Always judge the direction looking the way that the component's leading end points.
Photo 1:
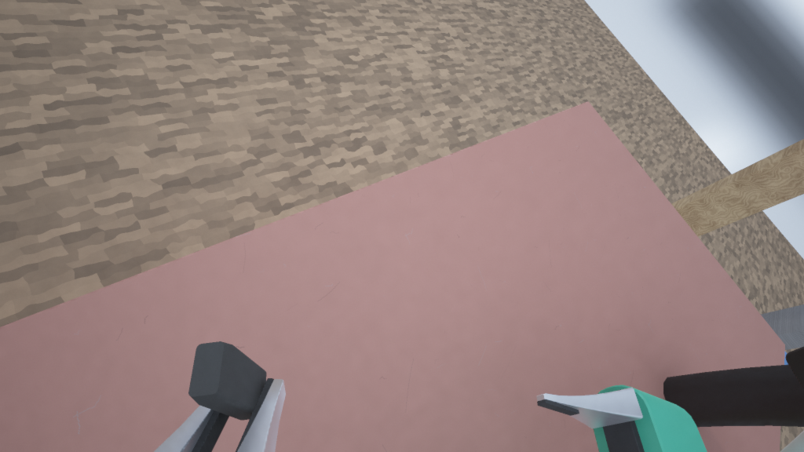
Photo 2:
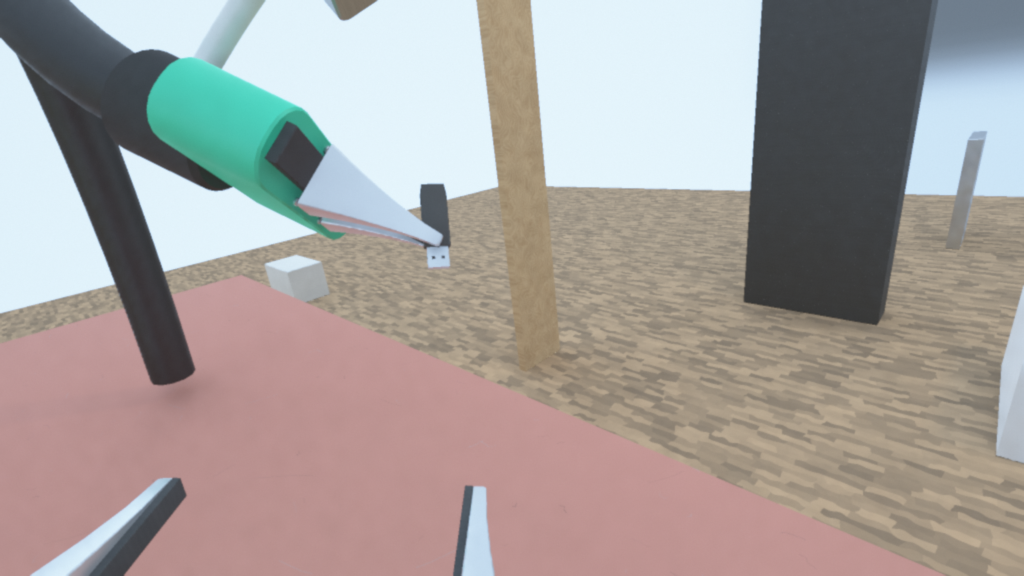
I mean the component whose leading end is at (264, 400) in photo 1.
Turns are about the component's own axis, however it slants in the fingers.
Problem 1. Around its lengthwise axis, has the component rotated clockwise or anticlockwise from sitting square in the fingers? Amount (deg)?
Anticlockwise, 9°
